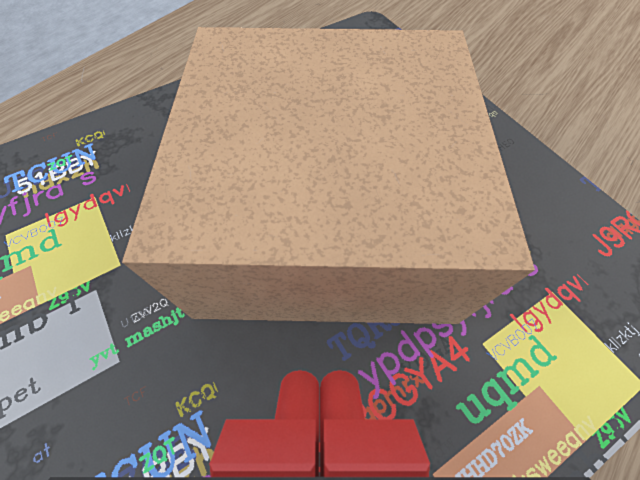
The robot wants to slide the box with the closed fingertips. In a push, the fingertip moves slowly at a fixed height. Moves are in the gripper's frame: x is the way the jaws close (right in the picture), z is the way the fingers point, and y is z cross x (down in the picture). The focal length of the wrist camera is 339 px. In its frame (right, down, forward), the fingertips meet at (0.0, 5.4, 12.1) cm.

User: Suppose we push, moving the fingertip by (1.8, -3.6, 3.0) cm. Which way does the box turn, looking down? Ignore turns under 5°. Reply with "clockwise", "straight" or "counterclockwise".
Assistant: counterclockwise

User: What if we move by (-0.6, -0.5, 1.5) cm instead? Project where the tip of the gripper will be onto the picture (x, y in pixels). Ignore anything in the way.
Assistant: (304, 356)

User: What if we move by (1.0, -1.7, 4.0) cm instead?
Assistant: (340, 303)

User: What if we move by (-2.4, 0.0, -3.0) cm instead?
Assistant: (232, 462)

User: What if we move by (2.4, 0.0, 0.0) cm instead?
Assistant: (387, 391)

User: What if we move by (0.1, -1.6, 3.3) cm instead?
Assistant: (322, 313)
